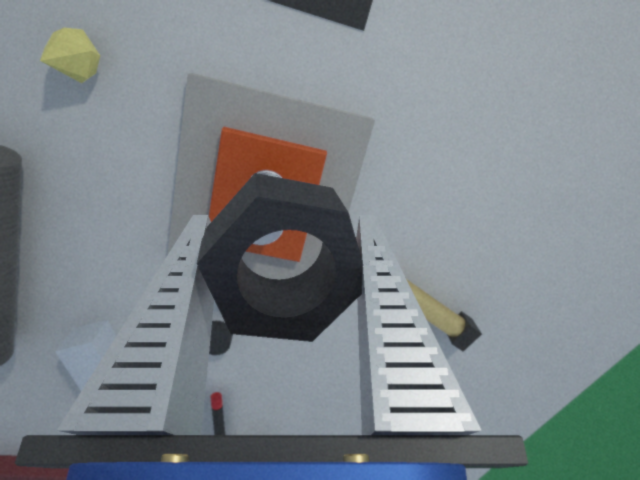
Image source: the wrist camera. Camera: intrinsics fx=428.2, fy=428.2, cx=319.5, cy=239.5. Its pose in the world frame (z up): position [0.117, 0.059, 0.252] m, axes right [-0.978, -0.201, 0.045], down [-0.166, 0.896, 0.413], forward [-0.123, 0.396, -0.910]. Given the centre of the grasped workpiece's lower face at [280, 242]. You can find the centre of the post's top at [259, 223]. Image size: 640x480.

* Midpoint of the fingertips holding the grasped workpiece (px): [285, 229]
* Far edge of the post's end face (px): [256, 243]
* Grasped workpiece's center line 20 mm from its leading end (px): [287, 275]
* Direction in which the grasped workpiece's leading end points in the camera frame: [-0.16, -0.41, 0.90]
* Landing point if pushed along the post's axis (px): [286, 175]

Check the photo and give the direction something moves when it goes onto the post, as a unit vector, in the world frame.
[0.00, 0.00, -1.00]

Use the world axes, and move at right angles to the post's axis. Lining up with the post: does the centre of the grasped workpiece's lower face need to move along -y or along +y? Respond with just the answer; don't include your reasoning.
+y

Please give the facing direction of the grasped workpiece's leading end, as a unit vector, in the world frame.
[0.12, 0.02, -0.99]

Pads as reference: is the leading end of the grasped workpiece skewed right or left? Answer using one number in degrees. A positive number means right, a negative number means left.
-9.4

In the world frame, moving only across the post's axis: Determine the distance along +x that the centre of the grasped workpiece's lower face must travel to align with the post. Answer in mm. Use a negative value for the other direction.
8

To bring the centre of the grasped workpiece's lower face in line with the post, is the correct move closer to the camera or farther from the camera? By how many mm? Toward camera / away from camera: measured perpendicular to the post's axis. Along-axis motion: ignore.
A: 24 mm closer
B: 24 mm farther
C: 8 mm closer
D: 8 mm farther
B

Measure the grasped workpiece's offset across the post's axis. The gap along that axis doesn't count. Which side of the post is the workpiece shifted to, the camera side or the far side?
The camera side, 24 mm.

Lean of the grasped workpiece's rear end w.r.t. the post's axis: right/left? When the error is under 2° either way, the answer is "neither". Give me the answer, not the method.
Right

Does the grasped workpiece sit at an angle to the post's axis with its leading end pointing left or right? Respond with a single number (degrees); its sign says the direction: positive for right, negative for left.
-6.7
